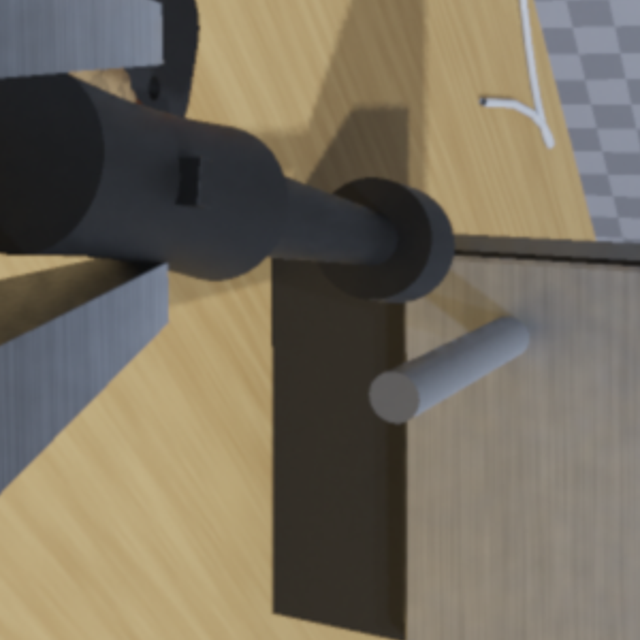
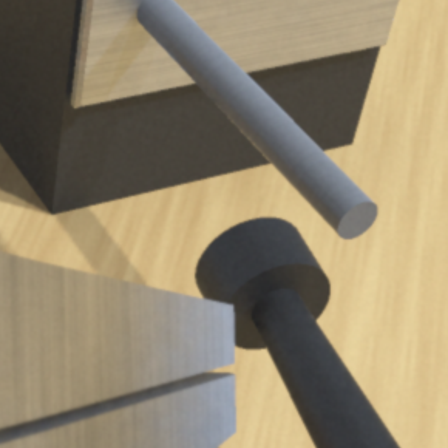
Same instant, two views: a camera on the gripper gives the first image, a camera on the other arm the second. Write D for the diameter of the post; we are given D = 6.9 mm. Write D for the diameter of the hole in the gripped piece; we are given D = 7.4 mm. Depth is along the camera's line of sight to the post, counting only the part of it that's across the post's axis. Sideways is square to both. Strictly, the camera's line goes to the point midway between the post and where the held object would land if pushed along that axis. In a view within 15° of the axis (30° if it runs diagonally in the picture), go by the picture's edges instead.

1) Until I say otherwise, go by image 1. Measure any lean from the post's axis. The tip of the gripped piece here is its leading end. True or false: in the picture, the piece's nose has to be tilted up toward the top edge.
True
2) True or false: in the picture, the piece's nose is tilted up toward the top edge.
False
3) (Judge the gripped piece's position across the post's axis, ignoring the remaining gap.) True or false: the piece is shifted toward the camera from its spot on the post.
True
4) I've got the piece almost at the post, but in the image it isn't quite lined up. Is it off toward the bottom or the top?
top
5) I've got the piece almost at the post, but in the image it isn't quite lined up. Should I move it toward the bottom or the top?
bottom
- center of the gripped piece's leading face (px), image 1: x=396, y=243
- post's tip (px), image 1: x=394, y=397
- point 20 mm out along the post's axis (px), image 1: x=342, y=425
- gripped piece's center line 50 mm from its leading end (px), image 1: x=233, y=206
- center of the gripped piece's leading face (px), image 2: x=247, y=259
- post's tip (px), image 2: x=358, y=220
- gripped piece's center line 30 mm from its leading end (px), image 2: x=342, y=423
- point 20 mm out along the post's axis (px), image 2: x=443, y=309
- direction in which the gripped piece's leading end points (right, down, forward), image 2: [-0.29, -0.68, 0.68]
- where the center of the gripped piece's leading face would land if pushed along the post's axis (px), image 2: x=236, y=245
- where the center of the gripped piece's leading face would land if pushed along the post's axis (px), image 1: x=403, y=242
